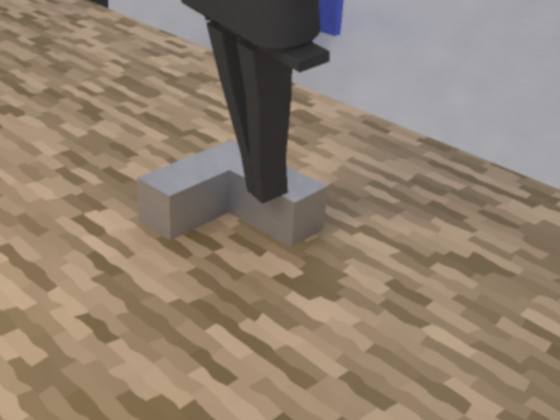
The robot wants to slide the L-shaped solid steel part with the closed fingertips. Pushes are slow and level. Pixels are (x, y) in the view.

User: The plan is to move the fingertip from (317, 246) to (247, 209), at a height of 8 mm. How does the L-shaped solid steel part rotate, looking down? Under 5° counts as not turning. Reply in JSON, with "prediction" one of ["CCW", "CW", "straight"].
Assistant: {"prediction": "straight"}
